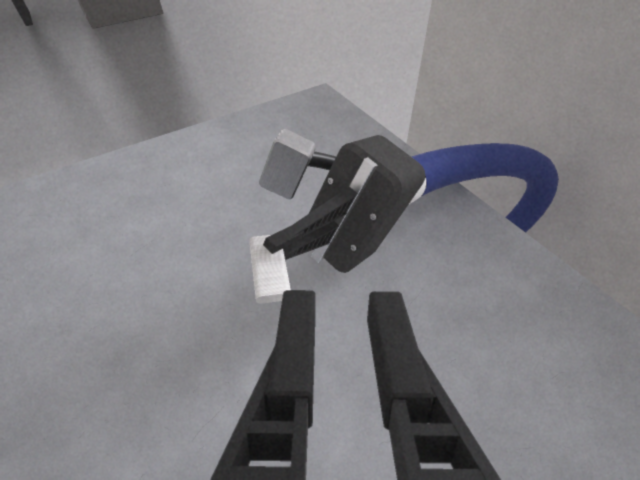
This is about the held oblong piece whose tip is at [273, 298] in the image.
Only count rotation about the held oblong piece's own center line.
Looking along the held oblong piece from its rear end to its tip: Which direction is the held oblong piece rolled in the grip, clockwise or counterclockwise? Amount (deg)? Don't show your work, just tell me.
18 deg clockwise
